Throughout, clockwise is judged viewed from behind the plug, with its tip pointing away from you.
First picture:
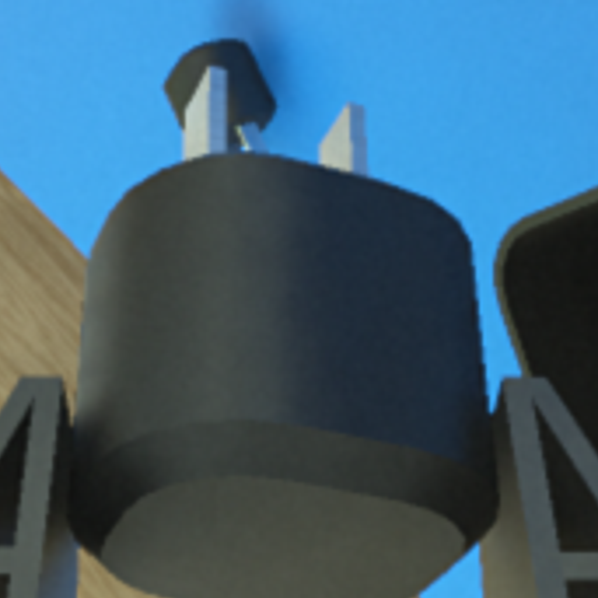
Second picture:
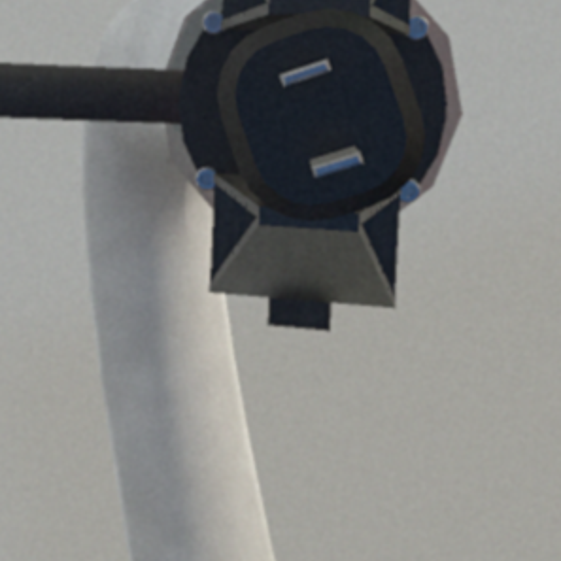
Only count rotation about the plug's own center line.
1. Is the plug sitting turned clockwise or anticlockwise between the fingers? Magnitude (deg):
21 degrees clockwise
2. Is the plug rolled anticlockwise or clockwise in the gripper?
Clockwise
